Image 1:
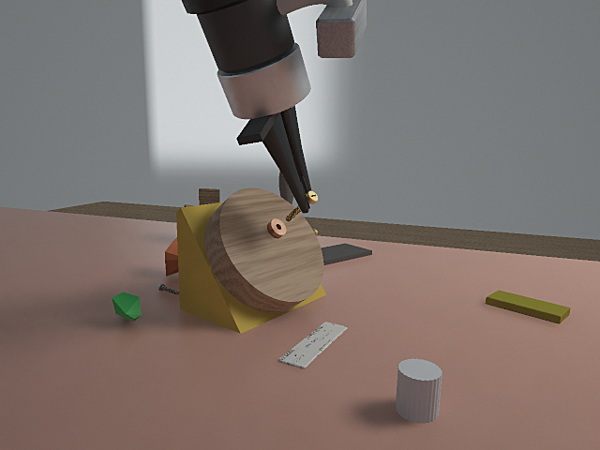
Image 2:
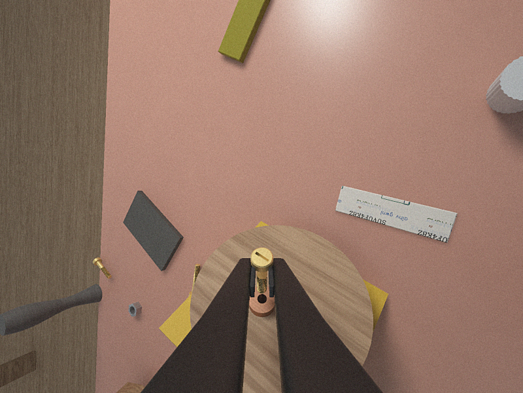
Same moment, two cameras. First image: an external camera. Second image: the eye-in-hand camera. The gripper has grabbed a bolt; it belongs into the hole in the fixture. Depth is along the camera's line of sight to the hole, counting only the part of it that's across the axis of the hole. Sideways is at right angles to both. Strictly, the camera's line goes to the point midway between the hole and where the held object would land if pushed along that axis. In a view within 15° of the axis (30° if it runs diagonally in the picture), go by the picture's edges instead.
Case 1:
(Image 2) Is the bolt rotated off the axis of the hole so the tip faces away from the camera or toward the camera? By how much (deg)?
away, 3°
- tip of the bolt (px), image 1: (287, 219)
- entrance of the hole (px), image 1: (278, 226)
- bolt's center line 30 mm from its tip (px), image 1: (306, 201)
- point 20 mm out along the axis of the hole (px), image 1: (291, 216)
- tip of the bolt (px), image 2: (262, 289)
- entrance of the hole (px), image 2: (262, 298)
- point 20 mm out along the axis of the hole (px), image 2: (261, 284)
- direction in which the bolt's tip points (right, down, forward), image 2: [0.01, 0.67, 0.74]
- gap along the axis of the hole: 14 mm
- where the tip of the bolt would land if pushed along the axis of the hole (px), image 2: (262, 298)
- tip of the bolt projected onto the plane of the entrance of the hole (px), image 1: (278, 226)
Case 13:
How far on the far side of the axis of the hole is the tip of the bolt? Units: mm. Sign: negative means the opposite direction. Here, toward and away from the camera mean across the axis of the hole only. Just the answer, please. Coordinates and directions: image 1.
0
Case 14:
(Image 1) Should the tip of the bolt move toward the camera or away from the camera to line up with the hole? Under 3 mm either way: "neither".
neither
